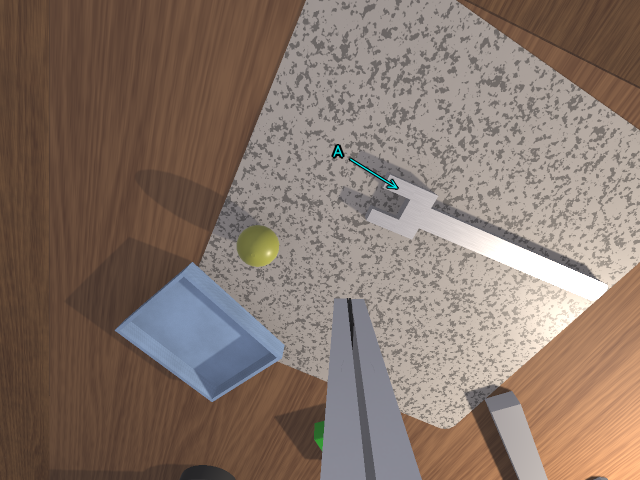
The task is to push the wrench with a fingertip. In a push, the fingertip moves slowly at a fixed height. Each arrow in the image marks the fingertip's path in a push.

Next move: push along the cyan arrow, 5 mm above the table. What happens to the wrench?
It slides along with almost no turn.
